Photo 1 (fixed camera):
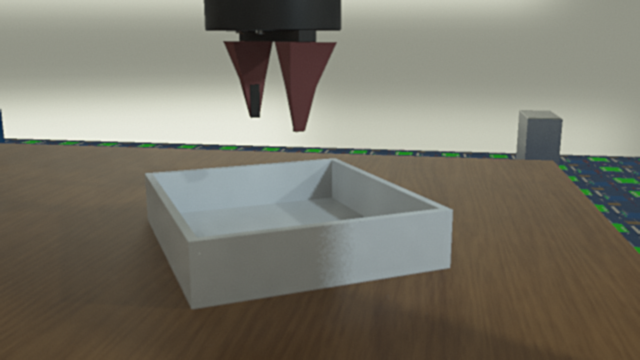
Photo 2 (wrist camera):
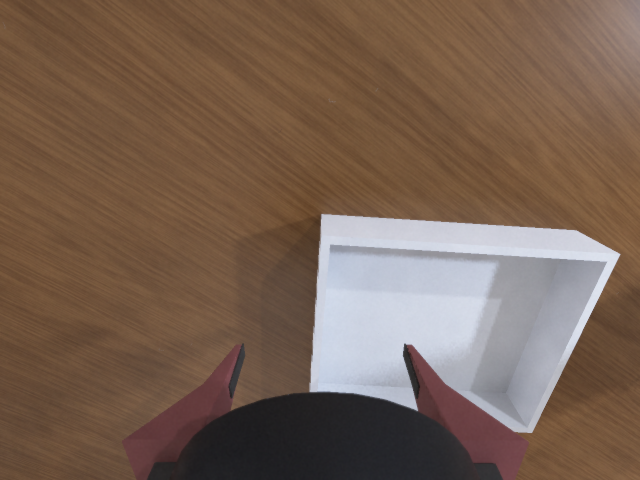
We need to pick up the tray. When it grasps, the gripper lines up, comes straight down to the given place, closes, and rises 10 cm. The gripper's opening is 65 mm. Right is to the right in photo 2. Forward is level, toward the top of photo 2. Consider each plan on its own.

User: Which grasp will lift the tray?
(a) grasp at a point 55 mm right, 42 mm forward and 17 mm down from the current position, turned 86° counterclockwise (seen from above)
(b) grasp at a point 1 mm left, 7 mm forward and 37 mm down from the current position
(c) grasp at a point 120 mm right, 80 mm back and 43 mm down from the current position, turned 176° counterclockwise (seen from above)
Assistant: (b)

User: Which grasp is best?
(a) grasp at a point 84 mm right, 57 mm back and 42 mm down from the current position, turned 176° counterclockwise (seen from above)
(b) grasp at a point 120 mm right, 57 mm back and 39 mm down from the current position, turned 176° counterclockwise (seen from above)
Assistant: (b)

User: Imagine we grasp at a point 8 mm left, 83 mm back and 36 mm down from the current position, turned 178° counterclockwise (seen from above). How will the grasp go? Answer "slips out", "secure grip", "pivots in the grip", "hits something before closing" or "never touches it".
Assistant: never touches it

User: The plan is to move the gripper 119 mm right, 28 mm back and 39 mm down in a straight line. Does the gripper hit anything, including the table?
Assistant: Yes.

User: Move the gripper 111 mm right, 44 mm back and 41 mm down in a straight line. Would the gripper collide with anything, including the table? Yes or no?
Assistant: Yes
